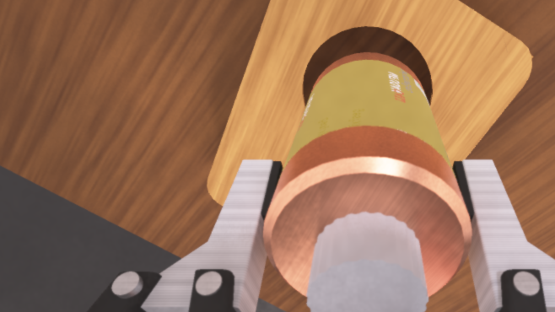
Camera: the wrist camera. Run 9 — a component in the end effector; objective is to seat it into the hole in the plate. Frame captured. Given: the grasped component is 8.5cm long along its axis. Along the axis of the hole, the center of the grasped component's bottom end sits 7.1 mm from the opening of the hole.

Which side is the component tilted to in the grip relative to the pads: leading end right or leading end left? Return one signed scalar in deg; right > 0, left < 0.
0

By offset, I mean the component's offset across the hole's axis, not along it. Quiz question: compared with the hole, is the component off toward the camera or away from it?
Away from it

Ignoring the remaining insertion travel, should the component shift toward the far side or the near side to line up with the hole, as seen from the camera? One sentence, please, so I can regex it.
It should shift toward the near side.

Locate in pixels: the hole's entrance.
(367, 95)

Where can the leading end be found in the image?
(367, 110)

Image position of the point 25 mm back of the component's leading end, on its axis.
(367, 142)

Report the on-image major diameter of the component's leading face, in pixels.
105

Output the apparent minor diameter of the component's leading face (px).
98

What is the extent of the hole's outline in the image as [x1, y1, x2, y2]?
[302, 26, 432, 151]

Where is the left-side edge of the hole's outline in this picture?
(302, 95)

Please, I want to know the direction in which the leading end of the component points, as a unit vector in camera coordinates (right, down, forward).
[0.00, -0.56, 0.83]

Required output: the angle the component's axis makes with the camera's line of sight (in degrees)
23

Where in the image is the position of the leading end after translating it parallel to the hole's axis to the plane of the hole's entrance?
(367, 103)

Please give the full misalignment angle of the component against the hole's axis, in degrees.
0
